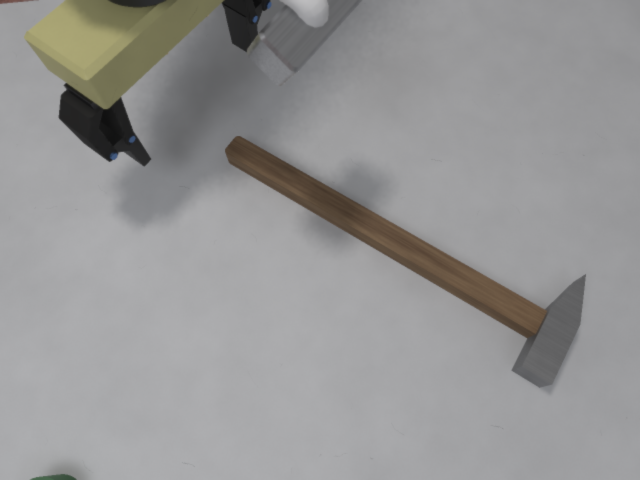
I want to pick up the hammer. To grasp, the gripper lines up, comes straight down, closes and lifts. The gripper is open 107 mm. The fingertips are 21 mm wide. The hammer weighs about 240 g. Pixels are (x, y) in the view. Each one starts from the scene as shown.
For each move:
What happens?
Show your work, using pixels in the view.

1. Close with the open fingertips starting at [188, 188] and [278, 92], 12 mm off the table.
Way in: clear.
The fingers overlap it by 4 mm from their tips.
Width at the pads: 17 mm
Once gripped, the pads press on it head-on.
Weight: about 240 g
Center of mass: [517, 315], 237 mm horizontally from the middle of where it's gripped
That's more twist than the pads can resist.
Answer: It swings in the fingers, since they grip too far from its center of mass.

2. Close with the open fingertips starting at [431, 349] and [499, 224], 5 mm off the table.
Way in: clear.
The fingers overlap it by 11 mm from their tips.
Width at the pads: 17 mm
Once gripped, the pads press on it head-on.
Weight: about 240 g
Center of mass: [517, 315], 37 mm horizontally from the middle of where it's gripped
The pads can hold that.
Answer: It's held firmly, and lifts cleanly.

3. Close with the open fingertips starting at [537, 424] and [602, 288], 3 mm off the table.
Way in: clear.
The fingers overlap it by 17 mm from their tips.
They meet a corner or a slope.
That's too steep for friction to hold.
Answer: It slips out as the fingers close.

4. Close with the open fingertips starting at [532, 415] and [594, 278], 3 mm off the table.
Way in: clear.
The fingers overlap it by 18 mm from their tips.
They meet a corner or a slope.
That's too steep for friction to hold.
Answer: It slips out as the fingers close.

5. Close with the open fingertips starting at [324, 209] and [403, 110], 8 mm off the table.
Way in: a finger hits the hammer at [312, 198].
Answer: A finger hits the hammer on the way in.

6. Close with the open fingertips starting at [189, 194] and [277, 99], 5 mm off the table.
Way in: clear.
The fingers overlap it by 10 mm from their tips.
Width at the pads: 17 mm
Once gripped, the pads press on it head-on.
Weight: about 240 g
Center of mass: [517, 315], 238 mm horizontally from the middle of where it's gripped
That's more twist than the pads can resist.
Answer: It swings in the fingers, since they grip too far from its center of mass.

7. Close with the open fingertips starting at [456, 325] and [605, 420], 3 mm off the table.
Way in: clear.
The fingers overlap it by 17 mm from their tips.
Width at the pads: 19 mm
Once gripped, the pads press on it head-on.
Weight: about 240 g
Center of mass: [517, 315], 36 mm horizontally from the middle of where it's gripped
The pads can hold that.
Answer: It's held firmly, and lifts cleanly.

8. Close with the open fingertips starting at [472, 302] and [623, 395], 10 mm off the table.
Way in: a finger hits the hammer at [472, 282].
Answer: A finger hits the hammer on the way in.
